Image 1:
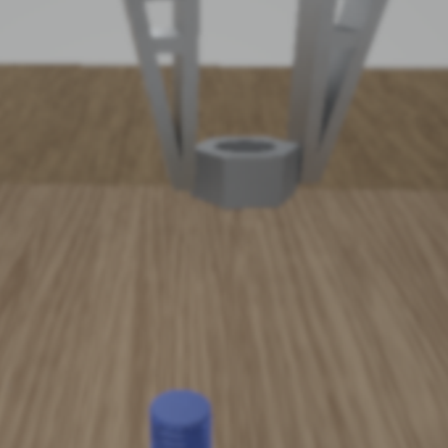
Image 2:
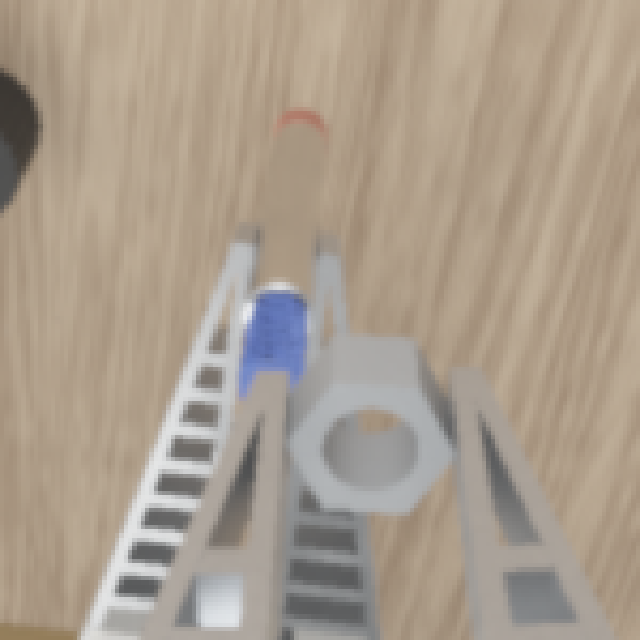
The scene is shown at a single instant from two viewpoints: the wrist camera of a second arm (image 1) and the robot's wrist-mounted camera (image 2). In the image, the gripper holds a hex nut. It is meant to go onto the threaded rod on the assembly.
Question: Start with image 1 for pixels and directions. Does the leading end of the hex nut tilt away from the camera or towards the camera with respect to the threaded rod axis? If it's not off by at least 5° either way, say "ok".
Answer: ok

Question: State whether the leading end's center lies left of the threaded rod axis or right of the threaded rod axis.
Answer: Right

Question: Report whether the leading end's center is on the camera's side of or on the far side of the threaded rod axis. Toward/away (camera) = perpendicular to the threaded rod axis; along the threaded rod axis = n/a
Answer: Far side
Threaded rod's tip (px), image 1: (180, 406)
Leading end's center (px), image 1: (243, 195)
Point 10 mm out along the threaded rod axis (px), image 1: (180, 350)
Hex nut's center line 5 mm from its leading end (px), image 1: (244, 166)
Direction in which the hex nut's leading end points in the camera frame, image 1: [0.02, 0.92, 0.38]
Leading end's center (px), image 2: (369, 394)
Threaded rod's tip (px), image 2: (270, 389)
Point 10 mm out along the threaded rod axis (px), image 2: (264, 439)
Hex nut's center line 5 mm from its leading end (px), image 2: (370, 426)
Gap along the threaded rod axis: 27.2 mm
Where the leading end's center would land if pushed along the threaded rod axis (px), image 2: (366, 262)
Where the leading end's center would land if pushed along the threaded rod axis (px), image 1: (238, 333)
